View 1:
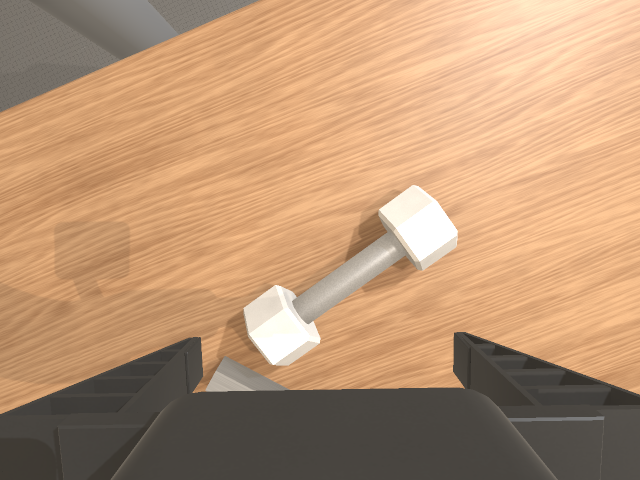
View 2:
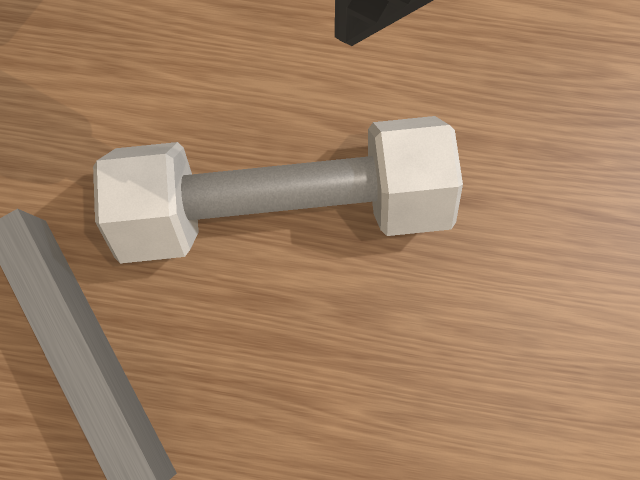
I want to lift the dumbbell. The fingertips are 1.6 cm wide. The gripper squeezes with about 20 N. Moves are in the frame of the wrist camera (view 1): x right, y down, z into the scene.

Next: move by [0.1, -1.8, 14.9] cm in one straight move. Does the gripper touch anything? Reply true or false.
false
